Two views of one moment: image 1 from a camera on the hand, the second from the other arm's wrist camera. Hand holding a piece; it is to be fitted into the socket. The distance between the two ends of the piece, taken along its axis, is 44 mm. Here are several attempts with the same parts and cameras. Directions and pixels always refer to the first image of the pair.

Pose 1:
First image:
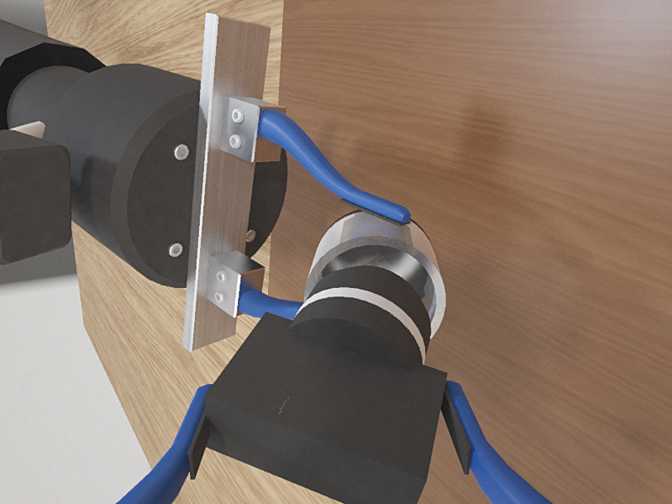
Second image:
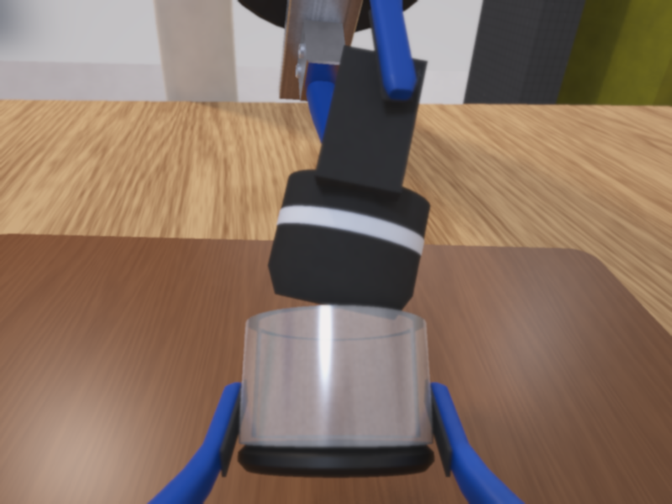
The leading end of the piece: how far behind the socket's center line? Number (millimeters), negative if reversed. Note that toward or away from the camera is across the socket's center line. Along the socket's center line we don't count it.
0

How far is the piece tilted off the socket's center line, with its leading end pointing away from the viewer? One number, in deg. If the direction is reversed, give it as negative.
-10
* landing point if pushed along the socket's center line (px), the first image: [373, 301]

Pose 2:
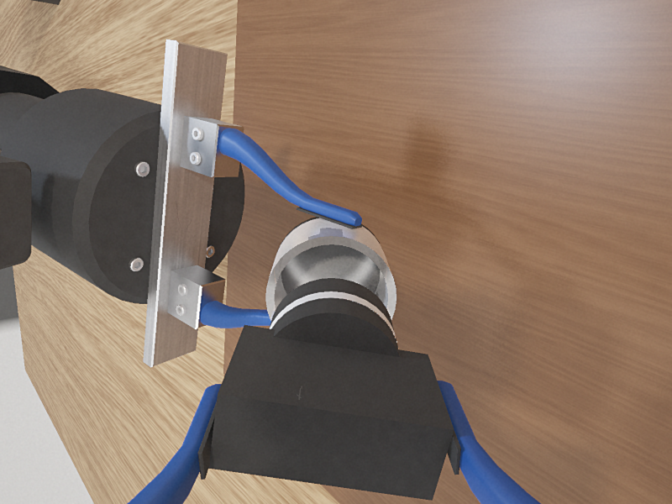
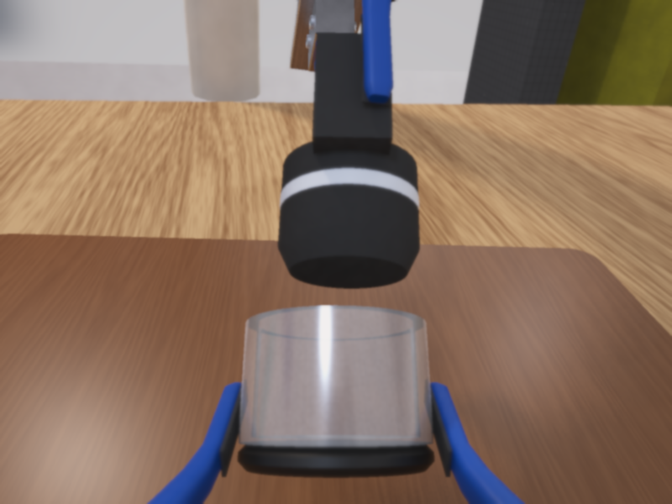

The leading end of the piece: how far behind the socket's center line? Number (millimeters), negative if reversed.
3

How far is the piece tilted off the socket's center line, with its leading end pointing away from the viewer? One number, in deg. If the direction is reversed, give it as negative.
-1
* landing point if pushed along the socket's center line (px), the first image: [331, 307]

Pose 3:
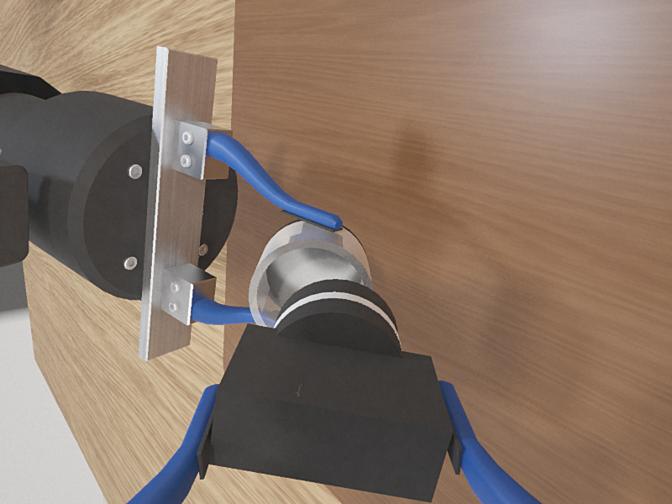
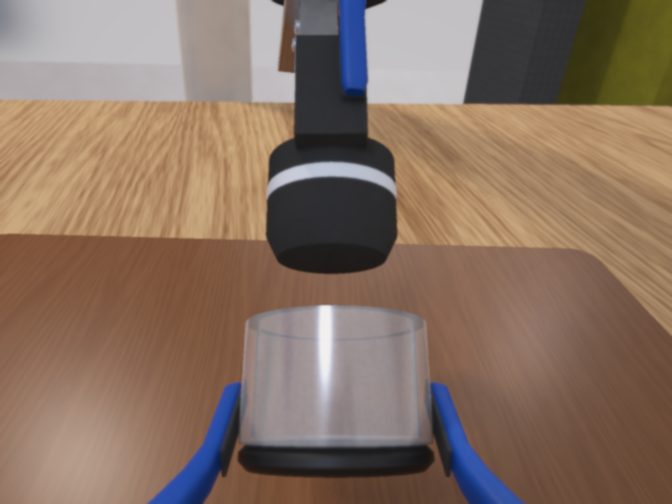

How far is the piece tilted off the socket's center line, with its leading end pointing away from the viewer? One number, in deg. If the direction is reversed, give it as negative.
0
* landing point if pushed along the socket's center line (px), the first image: [336, 300]
